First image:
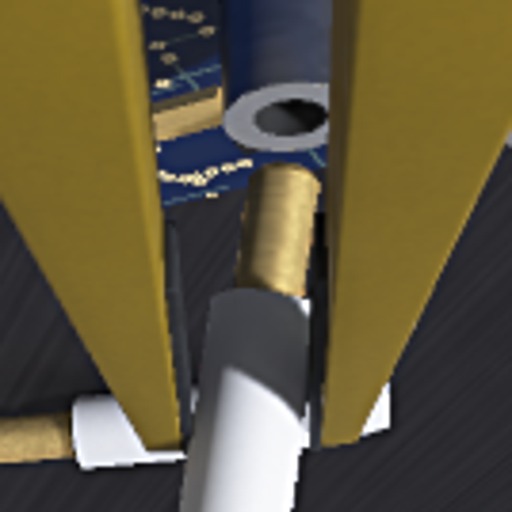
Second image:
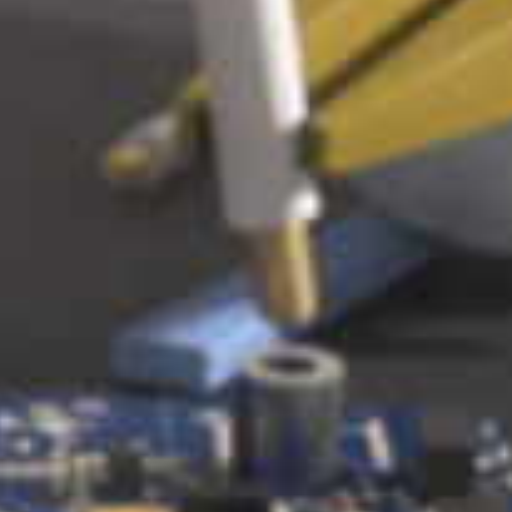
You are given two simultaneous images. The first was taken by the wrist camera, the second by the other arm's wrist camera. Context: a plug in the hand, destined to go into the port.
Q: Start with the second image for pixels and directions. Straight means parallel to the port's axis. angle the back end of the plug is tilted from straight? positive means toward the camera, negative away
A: +3°
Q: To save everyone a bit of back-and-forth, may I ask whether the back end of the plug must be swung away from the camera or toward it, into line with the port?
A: Away
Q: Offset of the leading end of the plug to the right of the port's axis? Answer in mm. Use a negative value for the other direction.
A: -0.5
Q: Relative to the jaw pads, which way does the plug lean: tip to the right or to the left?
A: right
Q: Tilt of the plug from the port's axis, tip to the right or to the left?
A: right
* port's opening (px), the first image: (290, 117)
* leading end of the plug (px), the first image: (285, 171)
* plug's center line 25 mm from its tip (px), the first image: (239, 482)
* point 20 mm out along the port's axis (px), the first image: (299, 357)
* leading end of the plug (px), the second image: (286, 320)
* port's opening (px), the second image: (288, 364)
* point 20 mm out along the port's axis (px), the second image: (303, 168)
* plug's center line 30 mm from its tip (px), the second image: (244, 24)
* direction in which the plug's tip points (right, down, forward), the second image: [0.18, 0.92, 0.36]
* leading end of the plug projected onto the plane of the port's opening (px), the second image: (283, 363)
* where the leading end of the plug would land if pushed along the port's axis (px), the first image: (283, 118)
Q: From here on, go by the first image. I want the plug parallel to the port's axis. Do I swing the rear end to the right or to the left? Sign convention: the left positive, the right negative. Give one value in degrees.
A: -10
